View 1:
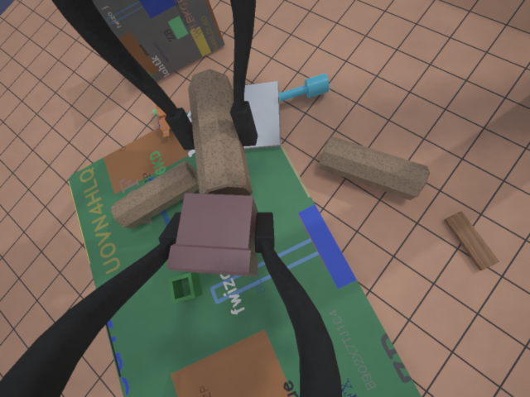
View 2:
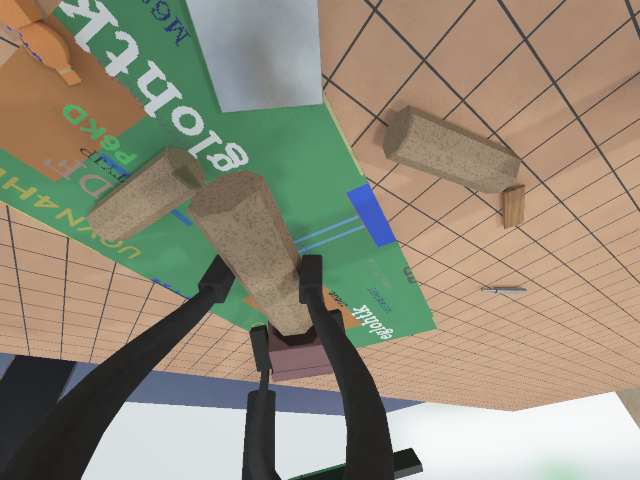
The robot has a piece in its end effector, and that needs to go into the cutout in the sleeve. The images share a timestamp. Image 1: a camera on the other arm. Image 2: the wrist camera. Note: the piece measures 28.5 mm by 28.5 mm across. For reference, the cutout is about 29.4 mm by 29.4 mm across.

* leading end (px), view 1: (227, 197)
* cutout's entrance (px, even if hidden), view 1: (226, 204)
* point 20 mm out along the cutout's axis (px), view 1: (230, 173)
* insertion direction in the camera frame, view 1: [-0.07, 0.96, -0.29]
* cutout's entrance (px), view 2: (298, 320)
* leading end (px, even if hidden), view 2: (296, 312)
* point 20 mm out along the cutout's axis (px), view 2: (296, 300)
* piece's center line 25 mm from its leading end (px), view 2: (281, 287)
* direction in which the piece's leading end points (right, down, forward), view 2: [0.25, 0.67, 0.70]
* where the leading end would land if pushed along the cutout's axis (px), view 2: (297, 317)
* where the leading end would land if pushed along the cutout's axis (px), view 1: (226, 205)
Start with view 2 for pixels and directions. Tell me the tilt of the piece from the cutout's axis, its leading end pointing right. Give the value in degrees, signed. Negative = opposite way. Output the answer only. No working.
15
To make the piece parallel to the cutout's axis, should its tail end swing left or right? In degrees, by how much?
15 degrees right
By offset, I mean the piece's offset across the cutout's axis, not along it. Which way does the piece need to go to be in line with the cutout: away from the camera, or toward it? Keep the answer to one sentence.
It needs to go toward the camera.
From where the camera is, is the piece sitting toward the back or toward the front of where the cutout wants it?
back
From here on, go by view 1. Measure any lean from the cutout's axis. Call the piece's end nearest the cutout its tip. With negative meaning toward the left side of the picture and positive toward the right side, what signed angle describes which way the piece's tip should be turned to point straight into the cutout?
-14°
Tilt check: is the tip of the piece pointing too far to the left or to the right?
right
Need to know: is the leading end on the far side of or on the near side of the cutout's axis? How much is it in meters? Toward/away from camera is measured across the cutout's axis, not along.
0.0020 m to the far side
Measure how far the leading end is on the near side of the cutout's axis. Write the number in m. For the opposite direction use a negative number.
-0.0020
